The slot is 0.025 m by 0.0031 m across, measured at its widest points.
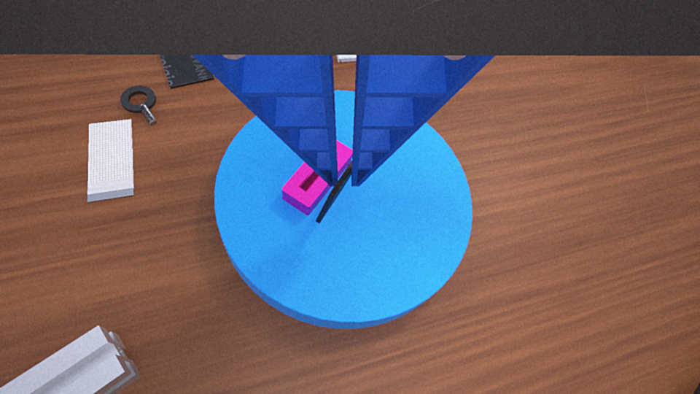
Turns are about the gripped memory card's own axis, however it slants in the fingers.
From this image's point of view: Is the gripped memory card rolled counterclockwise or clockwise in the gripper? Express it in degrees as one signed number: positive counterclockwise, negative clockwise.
-30.5

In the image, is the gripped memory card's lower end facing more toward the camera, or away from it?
away

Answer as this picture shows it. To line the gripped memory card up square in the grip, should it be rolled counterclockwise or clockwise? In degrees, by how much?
counterclockwise, 30.5°
